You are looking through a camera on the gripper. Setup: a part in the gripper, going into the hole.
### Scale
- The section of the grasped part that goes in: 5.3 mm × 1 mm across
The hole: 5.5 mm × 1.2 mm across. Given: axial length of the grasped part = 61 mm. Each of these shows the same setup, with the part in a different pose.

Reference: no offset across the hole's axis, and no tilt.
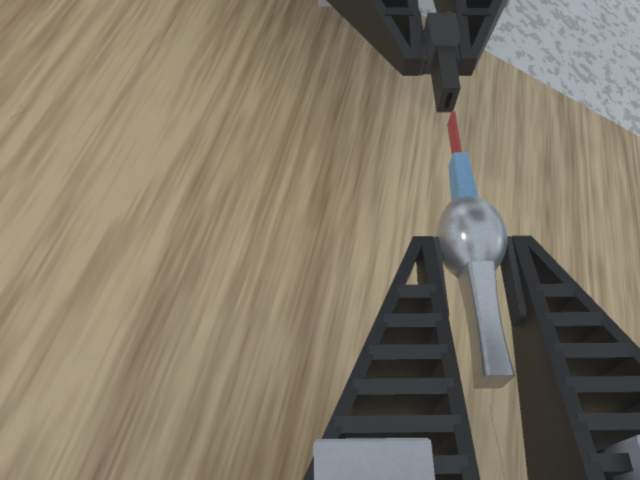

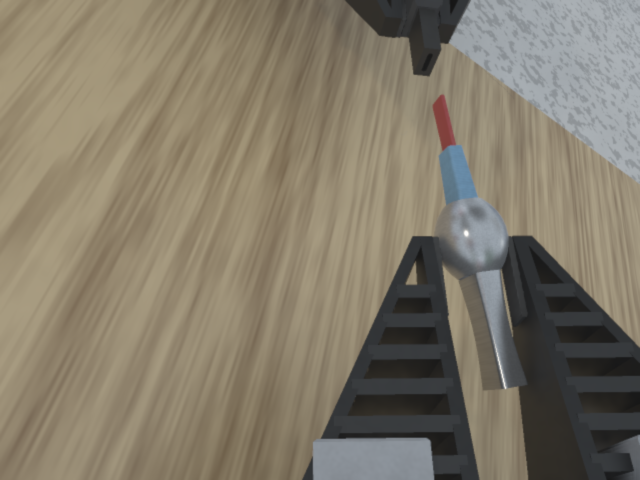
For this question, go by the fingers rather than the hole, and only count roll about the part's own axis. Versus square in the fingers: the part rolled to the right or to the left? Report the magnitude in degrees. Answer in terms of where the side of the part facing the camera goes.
10° right
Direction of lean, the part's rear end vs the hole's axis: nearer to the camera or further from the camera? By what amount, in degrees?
16° further
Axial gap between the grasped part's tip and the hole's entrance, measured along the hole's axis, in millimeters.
12.4 mm

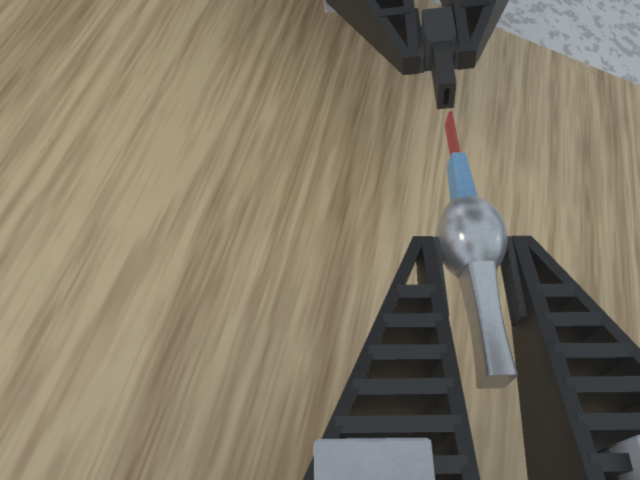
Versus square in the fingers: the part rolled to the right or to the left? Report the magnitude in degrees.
0°
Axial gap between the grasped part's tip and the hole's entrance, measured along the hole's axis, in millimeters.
4.8 mm
